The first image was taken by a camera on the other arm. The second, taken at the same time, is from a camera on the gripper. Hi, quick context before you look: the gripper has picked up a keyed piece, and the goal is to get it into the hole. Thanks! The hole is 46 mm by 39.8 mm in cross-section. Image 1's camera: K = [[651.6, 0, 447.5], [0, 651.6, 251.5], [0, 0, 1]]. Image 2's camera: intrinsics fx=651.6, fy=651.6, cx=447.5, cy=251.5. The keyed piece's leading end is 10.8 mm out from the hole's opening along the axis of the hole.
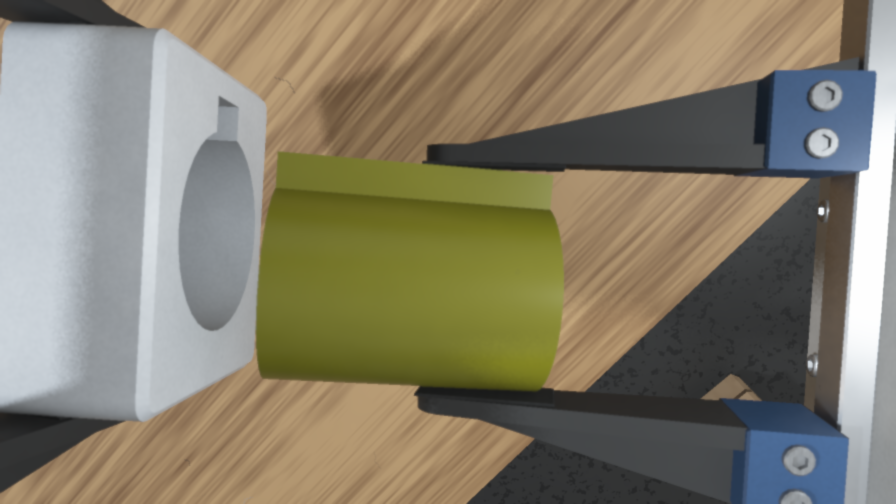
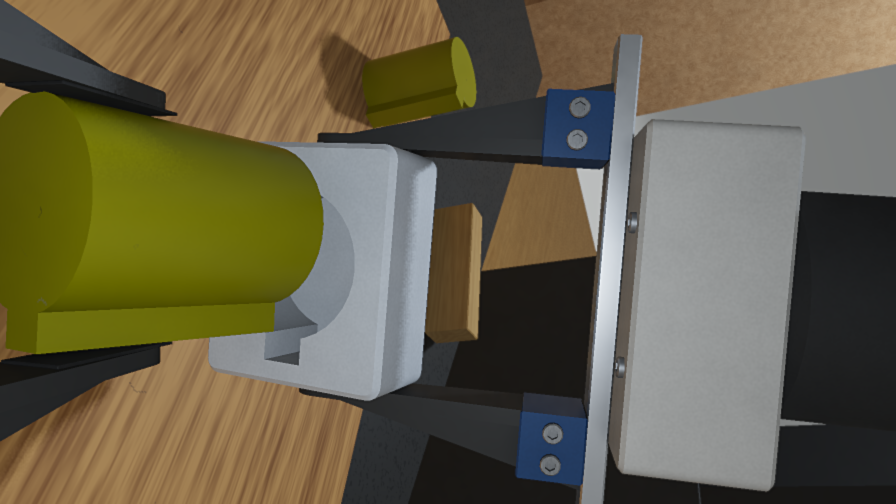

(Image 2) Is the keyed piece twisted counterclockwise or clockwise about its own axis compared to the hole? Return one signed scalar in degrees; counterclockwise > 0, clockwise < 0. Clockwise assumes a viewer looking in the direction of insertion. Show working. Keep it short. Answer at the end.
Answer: Across its leading end, its midline runs from (259, 317) to (267, 133)
Matched to the hole, that would run from (255, 316) to (270, 133)
So it's rolled about 3° counterclockwise
Final answer: 3

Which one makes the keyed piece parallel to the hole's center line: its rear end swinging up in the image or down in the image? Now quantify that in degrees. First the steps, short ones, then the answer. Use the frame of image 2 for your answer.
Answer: Leading end at (263, 225)
50 mm back along its center line: (52, 205)
If it were straight, that would be at (78, 211)
The difference has a component of 6.4 px up in the image
At about 5.68 px/mm, that's 6.4 / 5.68 = 1.1 mm
Its rear end leans asin(1.1 / 50) = 1° that way, so its leading end points down in the image
Final answer: 1° down

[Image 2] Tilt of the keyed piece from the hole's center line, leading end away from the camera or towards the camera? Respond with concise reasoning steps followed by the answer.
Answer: Leading end at (263, 225)
50 mm back along its center line: (52, 205)
If it were straight, that would be at (78, 211)
The difference has a component of 29.5 px away from the camera
At about 3.99 px/mm, that's 29.5 / 3.99 = 7.4 mm
Its rear end leans asin(7.4 / 50) = 9° that way, so its leading end points towards the camera
Final answer: towards

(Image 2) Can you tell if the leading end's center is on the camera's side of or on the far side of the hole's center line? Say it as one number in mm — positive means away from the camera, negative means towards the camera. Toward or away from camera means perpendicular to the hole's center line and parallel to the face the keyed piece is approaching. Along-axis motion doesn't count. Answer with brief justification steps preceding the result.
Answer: Image 2: leading end at (263, 225), hole at (288, 262)
Image 1: leading end at (273, 281), hole at (222, 231)
Let g be the gap along the axis, d the offset away from image 2's camera, and s the offset downward in image 2
s ≈ -9.3 mm
In image 2 it looks 5.9 mm out along the axis: 0.59 g + 0.81 d + 0.04 s = 5.9
In image 1 it looks 10.2 mm out along the axis: 0.93 g + 0.35 d - 0.02 s = 10.2
Solving: g = 10.8 mm, d = -0.1 mm
Final answer: -0.1

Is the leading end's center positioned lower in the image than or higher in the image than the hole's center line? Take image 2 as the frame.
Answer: higher

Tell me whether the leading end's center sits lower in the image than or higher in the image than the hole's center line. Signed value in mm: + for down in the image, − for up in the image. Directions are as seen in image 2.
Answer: -9.3
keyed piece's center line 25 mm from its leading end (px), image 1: (397, 288)
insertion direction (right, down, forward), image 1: [-1.00, -0.06, 0.03]
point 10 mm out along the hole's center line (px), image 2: (263, 263)
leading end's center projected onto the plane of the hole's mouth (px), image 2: (289, 226)
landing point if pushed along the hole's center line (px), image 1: (220, 277)

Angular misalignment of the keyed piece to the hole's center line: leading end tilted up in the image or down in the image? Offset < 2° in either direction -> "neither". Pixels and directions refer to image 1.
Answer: neither
